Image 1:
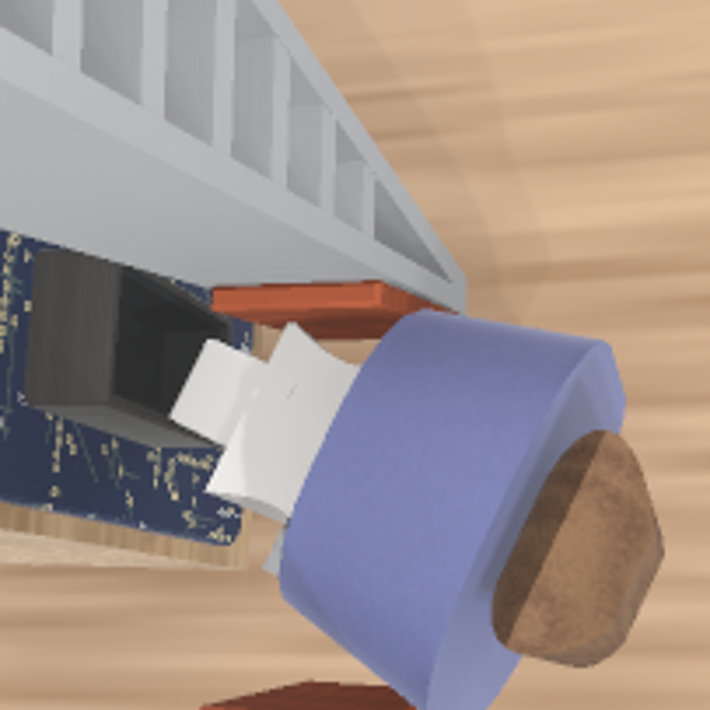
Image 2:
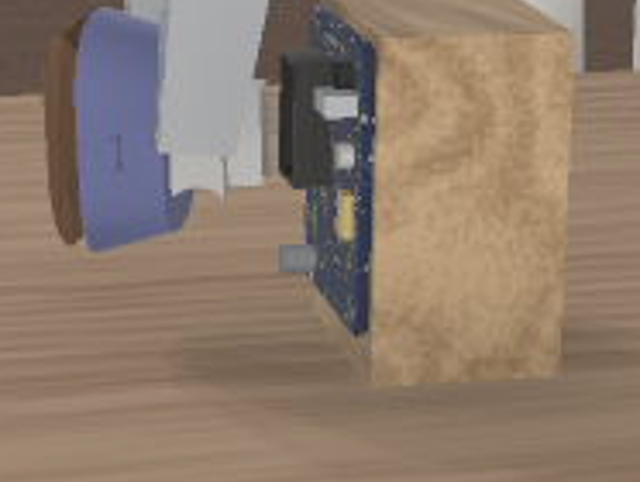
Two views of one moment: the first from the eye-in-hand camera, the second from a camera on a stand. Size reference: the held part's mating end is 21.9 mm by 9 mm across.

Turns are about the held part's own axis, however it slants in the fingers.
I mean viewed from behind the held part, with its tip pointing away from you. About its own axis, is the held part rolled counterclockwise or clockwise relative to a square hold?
clockwise
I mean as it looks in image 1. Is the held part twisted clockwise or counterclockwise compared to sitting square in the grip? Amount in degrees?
clockwise, 8°
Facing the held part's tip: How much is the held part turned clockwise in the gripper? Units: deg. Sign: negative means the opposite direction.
-8
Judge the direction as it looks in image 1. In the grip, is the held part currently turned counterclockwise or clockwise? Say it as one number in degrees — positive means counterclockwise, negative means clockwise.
-8
